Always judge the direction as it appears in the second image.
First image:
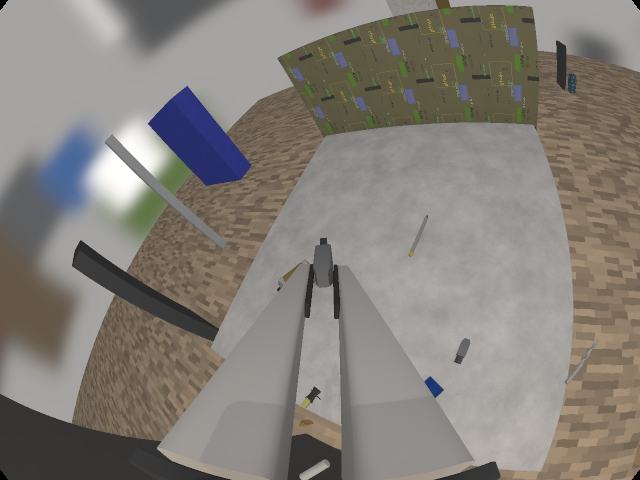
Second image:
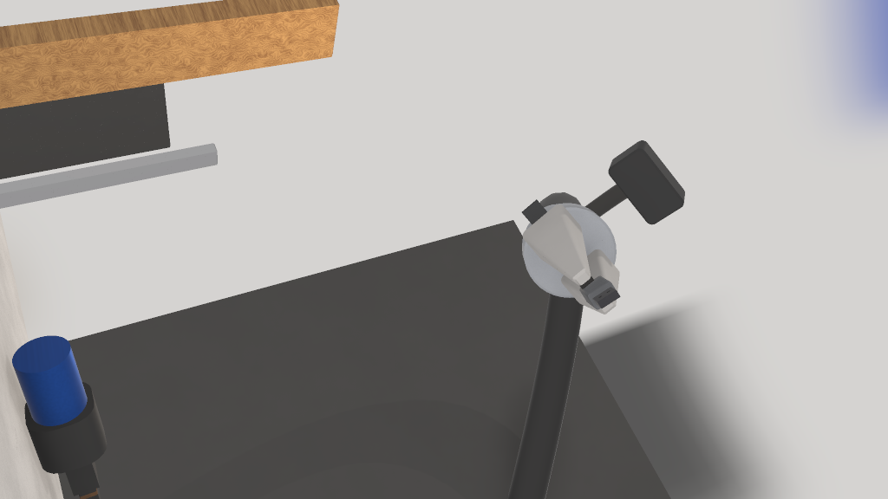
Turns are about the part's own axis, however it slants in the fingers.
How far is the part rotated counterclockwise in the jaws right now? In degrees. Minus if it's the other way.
-8
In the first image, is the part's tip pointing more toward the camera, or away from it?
away
